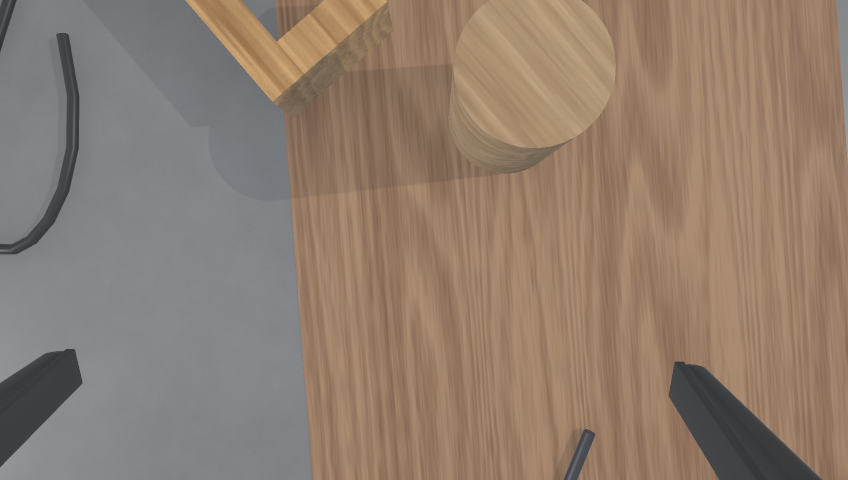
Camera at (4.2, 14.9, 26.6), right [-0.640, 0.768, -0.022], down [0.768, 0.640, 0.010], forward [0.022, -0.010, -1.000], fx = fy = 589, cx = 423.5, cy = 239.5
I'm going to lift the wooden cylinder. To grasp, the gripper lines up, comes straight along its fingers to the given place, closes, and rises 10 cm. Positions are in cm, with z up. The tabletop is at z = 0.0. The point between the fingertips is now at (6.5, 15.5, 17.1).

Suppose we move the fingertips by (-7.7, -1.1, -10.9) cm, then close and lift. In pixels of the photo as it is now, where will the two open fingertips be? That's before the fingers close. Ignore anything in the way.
(388, 104) and (666, 107)

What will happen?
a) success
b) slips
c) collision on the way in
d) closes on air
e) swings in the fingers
a

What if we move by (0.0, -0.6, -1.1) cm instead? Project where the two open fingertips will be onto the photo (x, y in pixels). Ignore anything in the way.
(91, 331) and (620, 341)

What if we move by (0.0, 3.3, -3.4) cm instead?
(287, 425) and (723, 436)

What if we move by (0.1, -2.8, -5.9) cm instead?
(132, 247) and (494, 254)
